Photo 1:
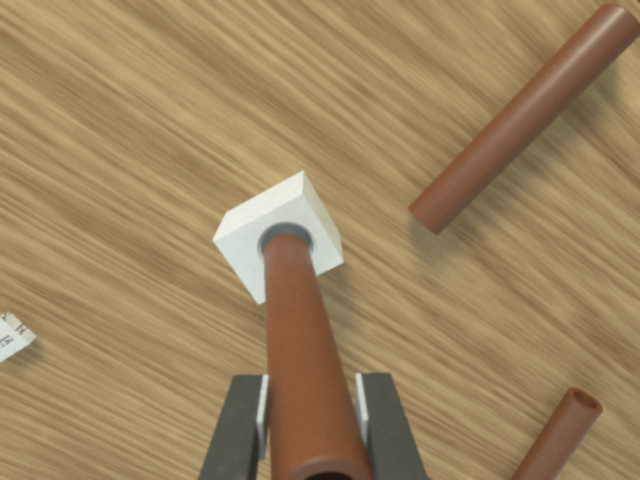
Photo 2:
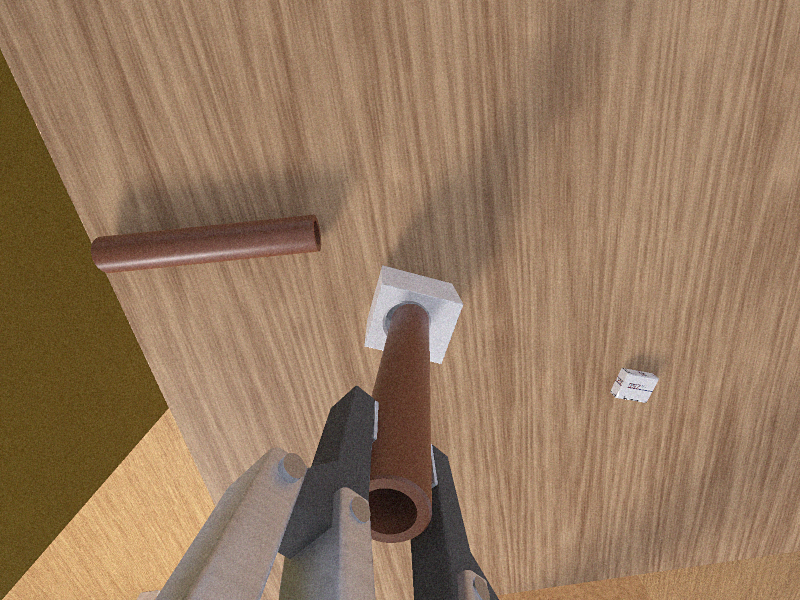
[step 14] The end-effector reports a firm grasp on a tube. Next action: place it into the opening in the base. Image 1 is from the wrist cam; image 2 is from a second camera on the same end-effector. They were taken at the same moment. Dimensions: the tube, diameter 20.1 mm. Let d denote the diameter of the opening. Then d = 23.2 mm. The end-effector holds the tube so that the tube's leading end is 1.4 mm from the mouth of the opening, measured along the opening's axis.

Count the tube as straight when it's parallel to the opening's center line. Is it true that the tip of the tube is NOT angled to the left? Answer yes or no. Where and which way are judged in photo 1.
no

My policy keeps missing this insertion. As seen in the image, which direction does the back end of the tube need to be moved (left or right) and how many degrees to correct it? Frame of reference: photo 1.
Left, 6 degrees

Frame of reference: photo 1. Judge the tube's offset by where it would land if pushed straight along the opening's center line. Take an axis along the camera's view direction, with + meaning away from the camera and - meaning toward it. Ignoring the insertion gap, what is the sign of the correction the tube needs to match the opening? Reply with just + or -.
-

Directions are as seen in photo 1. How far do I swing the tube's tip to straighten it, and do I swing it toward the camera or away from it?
3°, toward the camera

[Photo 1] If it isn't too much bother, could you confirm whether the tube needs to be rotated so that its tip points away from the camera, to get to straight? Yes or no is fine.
No
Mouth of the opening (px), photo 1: [287, 249]
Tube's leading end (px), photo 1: [286, 255]
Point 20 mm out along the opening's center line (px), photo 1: [284, 270]
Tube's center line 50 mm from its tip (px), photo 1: [296, 315]
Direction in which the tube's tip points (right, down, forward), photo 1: [-0.14, -0.34, 0.93]
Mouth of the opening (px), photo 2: [406, 323]
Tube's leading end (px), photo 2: [410, 321]
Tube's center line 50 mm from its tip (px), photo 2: [404, 368]
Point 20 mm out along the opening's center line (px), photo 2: [409, 340]
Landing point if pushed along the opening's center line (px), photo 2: [410, 320]
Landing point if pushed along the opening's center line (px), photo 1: [286, 253]
